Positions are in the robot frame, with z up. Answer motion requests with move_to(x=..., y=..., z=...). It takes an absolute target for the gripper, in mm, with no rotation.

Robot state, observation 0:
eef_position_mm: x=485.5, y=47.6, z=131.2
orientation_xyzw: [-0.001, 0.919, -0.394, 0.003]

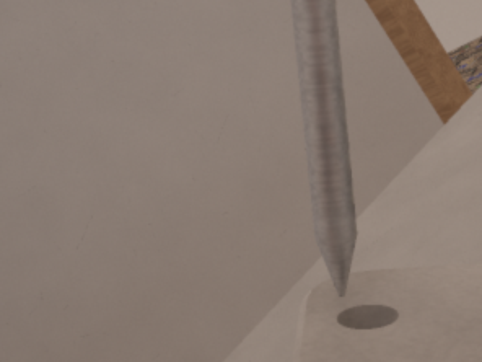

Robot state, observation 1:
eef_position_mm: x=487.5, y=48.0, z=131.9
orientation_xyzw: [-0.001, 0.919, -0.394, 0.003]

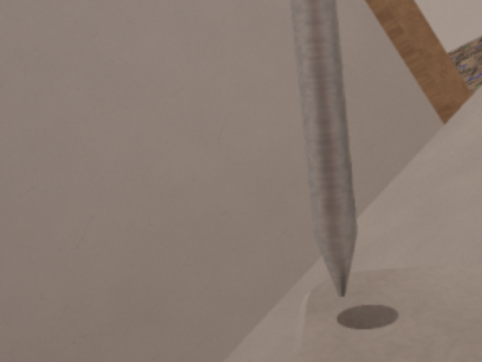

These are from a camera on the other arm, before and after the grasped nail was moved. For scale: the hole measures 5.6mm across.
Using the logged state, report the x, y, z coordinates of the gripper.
x=487.5, y=48.0, z=131.9
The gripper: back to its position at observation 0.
move_to(x=485.5, y=47.6, z=131.2)
